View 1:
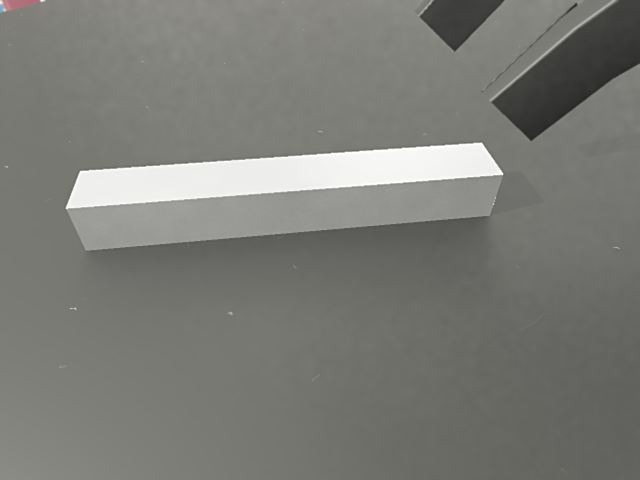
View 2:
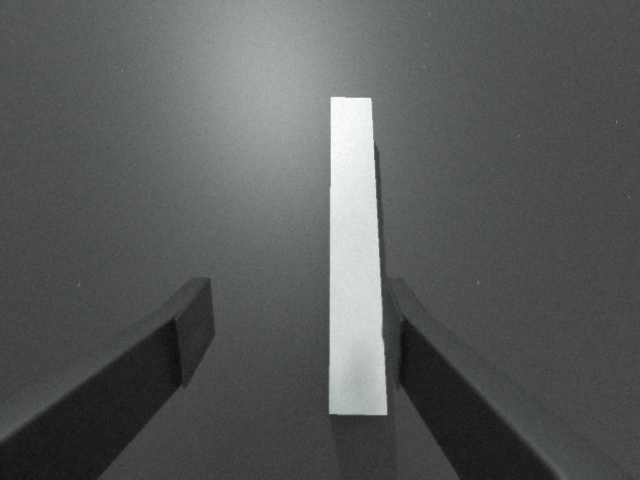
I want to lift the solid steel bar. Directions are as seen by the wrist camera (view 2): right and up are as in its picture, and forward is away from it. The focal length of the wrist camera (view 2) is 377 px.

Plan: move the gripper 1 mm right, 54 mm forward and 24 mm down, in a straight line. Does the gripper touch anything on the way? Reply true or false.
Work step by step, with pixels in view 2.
Path of the gripper's tip: [297, 307] to [305, 335]
Height above the table: 81 mm to 22 mm
After 50 mm, a finger hits the solid steel bar at [370, 353].
Answer: true
